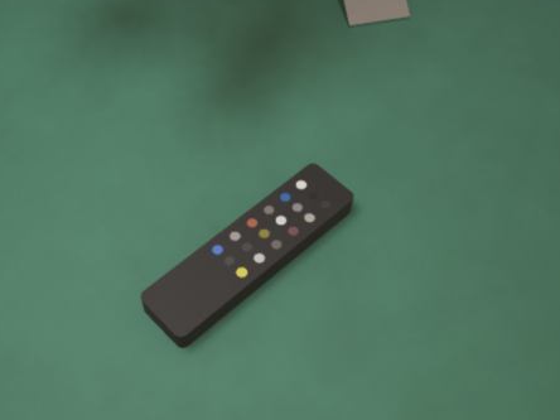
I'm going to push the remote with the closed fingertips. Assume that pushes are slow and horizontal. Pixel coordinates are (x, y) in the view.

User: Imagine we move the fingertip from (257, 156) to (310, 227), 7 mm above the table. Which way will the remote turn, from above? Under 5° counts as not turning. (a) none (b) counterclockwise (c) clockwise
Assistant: c
